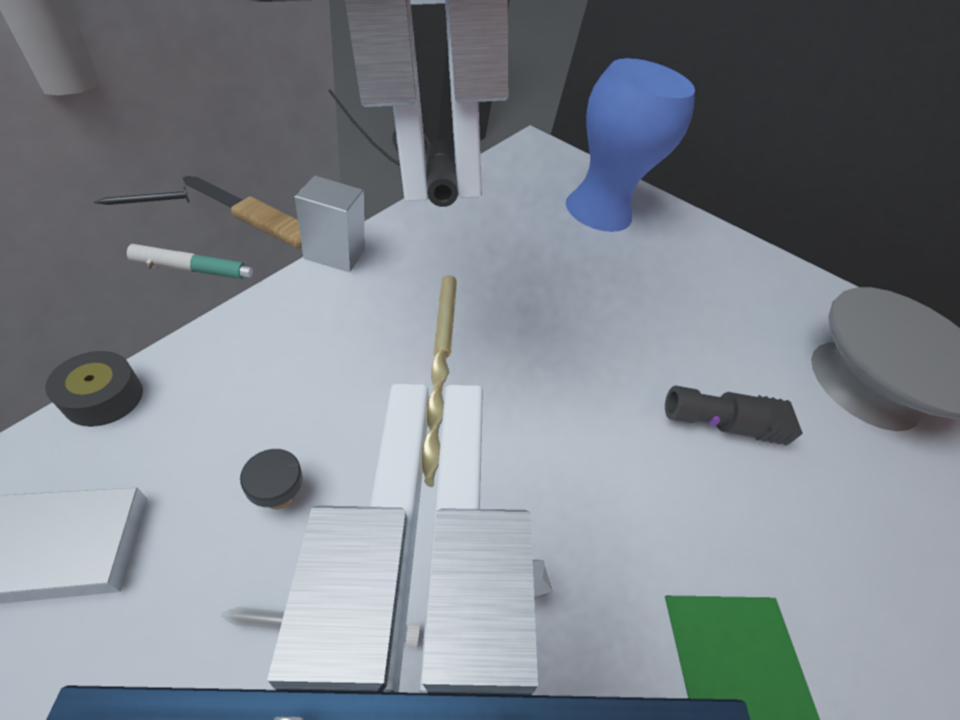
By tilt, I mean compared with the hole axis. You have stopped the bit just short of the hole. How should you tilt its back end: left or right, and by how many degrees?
Right, 6°
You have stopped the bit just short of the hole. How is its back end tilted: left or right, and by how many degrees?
Left, 6°
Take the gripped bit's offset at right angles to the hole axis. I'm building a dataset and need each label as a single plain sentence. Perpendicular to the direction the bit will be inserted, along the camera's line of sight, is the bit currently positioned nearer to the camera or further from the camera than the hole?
It is positioned further from the camera.
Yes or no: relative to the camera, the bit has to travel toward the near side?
Yes
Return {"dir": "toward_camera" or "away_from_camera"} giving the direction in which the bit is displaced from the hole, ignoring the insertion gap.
{"dir": "away_from_camera"}
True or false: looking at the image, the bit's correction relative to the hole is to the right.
False
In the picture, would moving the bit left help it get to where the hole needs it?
Yes
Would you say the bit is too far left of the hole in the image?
No
